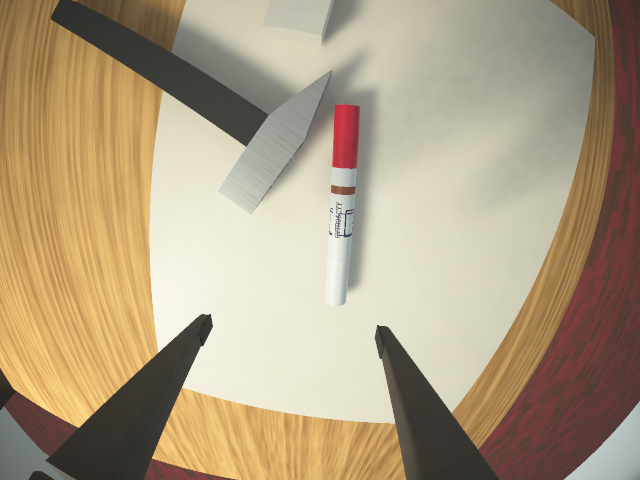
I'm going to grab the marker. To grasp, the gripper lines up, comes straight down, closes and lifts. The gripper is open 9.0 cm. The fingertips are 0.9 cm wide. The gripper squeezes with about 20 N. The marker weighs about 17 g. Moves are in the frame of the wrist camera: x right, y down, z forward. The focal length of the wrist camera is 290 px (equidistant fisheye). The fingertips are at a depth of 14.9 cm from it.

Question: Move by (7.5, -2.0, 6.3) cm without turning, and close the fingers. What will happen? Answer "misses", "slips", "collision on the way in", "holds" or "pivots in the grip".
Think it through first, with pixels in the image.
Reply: Open fingertips: (341, 273) and (452, 277)
Their height above the table: 0.7 cm
Way in: a finger hits the marker at (338, 274).
Answer: collision on the way in

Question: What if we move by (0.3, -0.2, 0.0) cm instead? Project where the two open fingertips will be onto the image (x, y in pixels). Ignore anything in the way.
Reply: (217, 317) and (381, 327)

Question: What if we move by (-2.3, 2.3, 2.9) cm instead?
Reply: (198, 338) and (331, 351)

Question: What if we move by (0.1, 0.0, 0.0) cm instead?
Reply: (213, 320) and (377, 331)

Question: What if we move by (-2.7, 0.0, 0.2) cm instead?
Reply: (172, 316) and (326, 331)

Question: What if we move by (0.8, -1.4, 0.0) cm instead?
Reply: (223, 295) and (390, 305)

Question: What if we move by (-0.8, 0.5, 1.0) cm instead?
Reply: (205, 322) and (357, 333)

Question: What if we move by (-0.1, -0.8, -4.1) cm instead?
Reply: (175, 325) and (392, 342)
